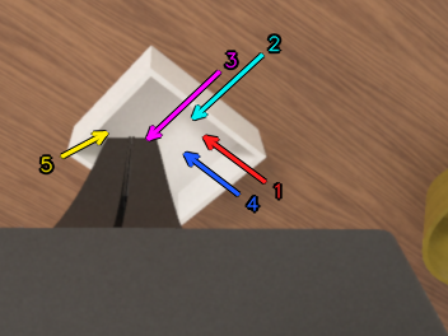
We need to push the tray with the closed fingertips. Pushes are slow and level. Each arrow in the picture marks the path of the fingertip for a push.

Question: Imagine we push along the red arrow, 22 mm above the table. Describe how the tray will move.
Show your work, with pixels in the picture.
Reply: The push goes from (264, 181) to (205, 137).
In the picture, it goes mostly left.
The center of mass is at (166, 136). Projected to the push's height, it's at (166, 145).
The push's line passes above the center of mass.
Pushing left, above the center of mass, turns it counterclockwise.
Answer: It slides, and turns counterclockwise by about 20° (seen from above).
